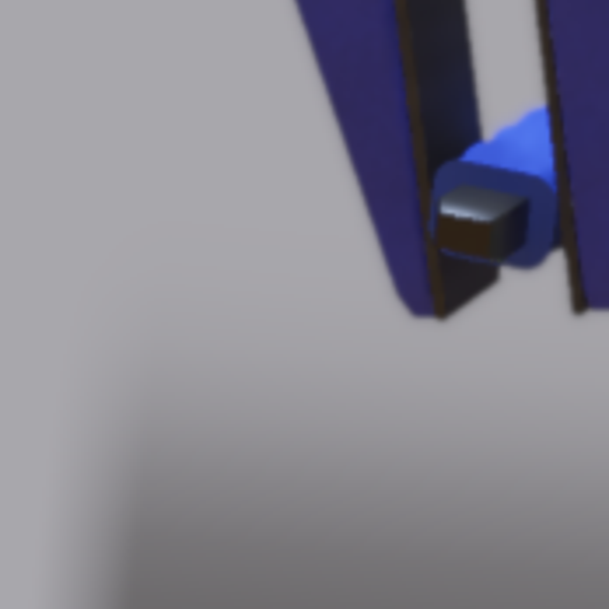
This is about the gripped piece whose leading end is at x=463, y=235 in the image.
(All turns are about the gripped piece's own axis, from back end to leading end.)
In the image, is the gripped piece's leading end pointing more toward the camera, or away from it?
toward
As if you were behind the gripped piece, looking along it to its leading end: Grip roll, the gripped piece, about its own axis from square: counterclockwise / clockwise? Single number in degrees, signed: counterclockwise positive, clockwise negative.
+14
